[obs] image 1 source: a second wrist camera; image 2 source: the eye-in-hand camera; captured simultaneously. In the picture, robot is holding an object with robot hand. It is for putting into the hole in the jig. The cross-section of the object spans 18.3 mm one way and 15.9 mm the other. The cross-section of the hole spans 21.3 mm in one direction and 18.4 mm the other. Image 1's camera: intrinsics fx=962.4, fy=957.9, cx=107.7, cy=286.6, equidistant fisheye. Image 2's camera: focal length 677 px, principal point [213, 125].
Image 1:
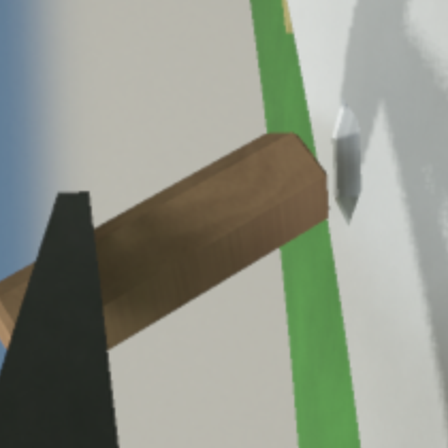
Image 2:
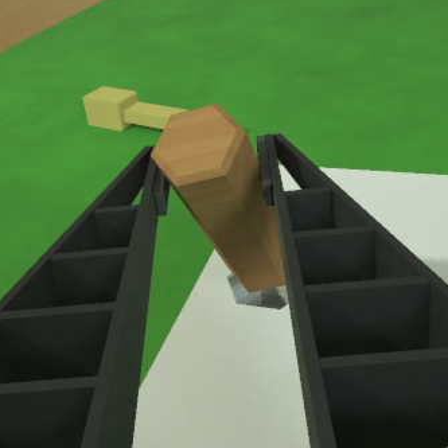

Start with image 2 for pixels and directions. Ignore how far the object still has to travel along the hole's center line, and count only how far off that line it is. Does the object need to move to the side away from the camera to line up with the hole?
Yes
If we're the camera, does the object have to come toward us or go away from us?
away from us
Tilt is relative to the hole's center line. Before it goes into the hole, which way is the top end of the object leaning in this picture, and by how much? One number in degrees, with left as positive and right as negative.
10°
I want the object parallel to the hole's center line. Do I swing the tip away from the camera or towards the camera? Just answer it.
Towards
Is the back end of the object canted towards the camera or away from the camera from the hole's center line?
Towards
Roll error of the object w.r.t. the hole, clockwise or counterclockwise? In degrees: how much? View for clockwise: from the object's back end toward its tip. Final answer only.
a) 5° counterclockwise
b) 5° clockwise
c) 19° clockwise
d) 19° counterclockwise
d
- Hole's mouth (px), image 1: [346, 161]
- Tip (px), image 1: [302, 171]
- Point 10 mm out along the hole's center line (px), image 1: [289, 162]
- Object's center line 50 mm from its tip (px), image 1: [48, 318]
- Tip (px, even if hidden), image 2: [263, 260]
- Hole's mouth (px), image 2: [268, 281]
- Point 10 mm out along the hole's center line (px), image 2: [265, 249]
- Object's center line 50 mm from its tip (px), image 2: [207, 160]
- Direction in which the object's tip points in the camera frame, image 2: [0.27, 0.54, 0.80]
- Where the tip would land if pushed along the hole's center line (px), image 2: [266, 286]
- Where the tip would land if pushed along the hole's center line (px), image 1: [347, 171]
